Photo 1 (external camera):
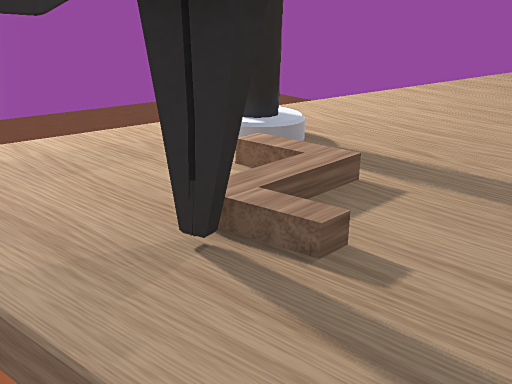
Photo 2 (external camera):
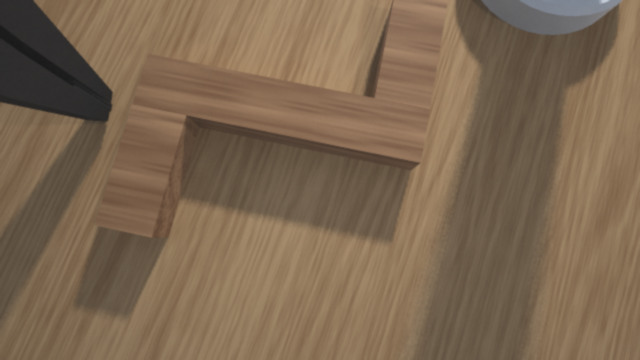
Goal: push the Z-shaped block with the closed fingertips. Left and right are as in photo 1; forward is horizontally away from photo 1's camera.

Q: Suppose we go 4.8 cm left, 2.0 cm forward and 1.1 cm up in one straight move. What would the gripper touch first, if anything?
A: Nothing
